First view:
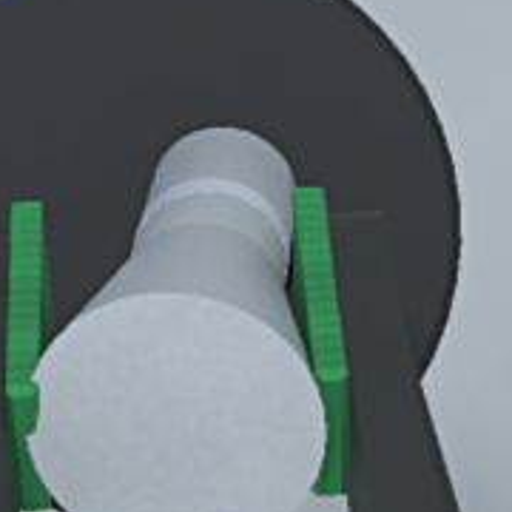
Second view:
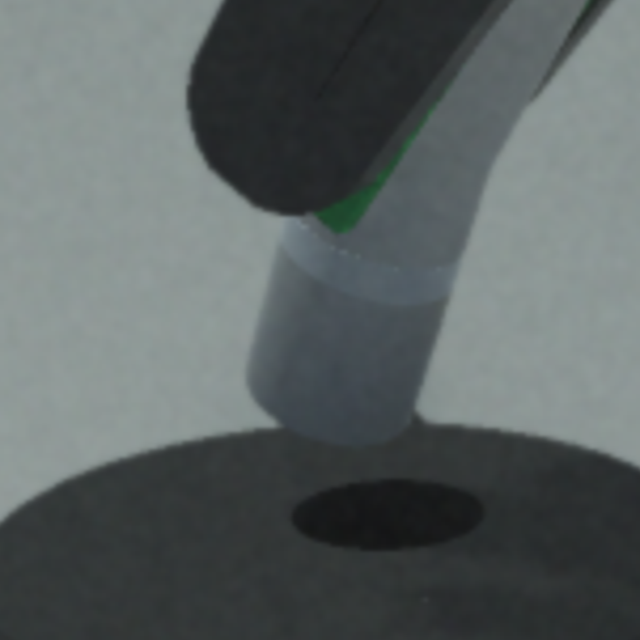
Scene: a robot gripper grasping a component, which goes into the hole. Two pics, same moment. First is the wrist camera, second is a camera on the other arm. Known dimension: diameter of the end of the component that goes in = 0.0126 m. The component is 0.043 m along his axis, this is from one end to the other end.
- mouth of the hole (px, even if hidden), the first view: (227, 238)
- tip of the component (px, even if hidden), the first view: (224, 192)
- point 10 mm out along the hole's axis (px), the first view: (226, 243)
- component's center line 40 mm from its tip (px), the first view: (178, 409)
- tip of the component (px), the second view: (327, 397)
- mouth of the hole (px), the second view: (388, 513)
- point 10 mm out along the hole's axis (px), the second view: (382, 383)
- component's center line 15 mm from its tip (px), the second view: (379, 216)
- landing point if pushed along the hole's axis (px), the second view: (334, 507)
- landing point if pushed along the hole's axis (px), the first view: (225, 190)
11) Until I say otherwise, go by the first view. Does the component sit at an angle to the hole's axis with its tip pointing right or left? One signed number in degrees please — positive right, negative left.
4
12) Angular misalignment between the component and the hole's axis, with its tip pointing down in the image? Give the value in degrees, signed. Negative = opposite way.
-21
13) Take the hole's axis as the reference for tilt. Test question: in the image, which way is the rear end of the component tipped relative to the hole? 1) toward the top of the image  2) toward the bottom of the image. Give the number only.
2
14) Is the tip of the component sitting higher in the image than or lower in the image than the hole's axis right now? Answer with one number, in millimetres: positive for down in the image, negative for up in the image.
-4.3
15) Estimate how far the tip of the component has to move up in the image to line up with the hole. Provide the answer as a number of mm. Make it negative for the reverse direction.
-4.3
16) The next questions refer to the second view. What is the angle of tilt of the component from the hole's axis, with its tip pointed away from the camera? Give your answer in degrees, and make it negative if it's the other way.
14
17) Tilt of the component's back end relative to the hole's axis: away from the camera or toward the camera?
toward
